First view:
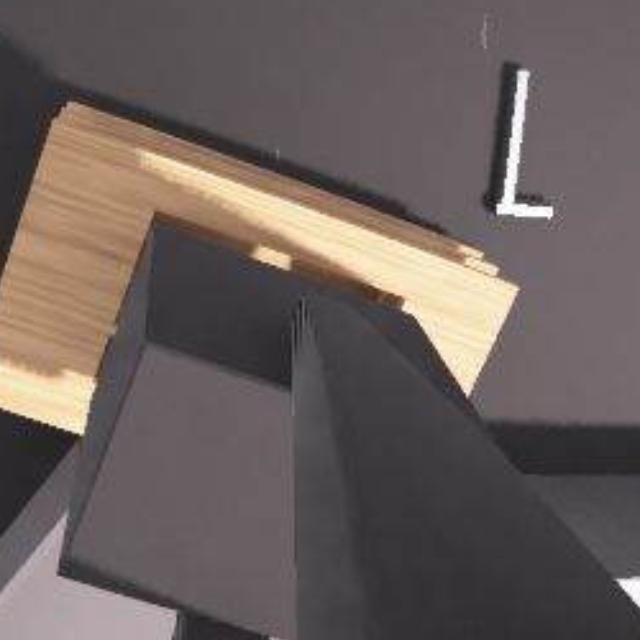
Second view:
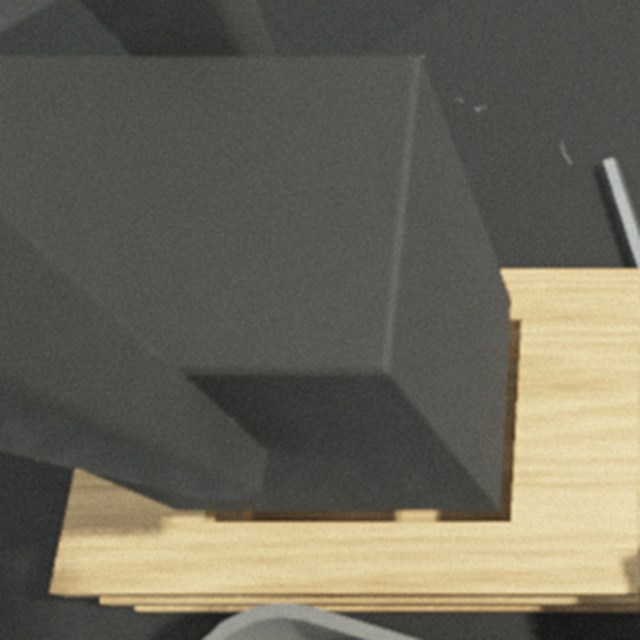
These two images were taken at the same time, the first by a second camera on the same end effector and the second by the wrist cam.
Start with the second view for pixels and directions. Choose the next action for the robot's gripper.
It's lined up and straight, so push it straight in.
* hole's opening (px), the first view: (248,341)
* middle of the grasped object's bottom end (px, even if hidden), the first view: (251,357)
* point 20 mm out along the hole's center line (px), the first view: (255,377)
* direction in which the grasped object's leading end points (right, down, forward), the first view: [0.00, -0.31, 0.95]
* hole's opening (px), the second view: (368,417)
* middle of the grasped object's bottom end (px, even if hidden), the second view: (351,402)
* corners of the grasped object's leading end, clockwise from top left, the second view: (216,303), (509,303), (497,508), (182,508)
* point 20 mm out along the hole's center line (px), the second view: (331,379)
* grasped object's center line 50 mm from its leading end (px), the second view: (221,272)
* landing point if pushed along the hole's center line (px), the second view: (367,418)
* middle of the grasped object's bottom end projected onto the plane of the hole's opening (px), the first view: (248,342)
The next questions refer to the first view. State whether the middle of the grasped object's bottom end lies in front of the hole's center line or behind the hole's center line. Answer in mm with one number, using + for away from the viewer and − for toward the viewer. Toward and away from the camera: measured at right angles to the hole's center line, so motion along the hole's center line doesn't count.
0
